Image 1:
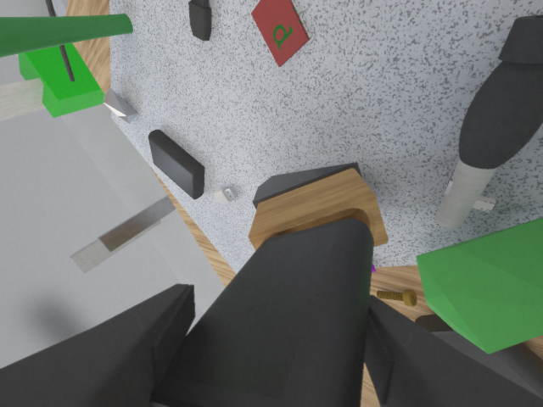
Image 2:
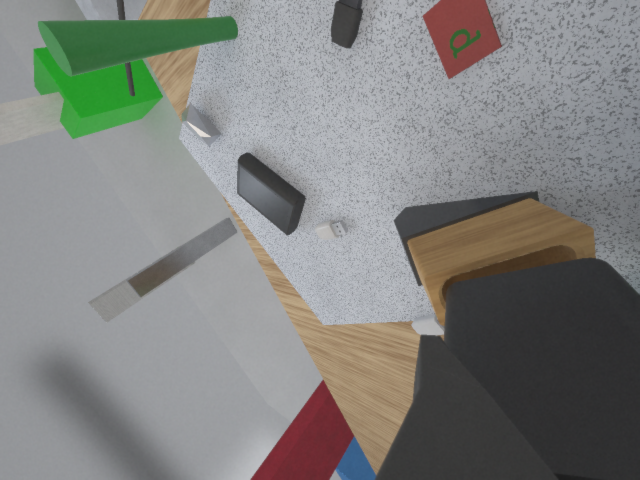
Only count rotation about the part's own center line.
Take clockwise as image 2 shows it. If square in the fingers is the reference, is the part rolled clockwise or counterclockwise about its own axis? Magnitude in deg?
Counterclockwise, 30 deg
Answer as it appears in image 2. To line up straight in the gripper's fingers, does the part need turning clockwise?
Yes
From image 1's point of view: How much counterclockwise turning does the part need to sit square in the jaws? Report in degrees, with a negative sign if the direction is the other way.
-30
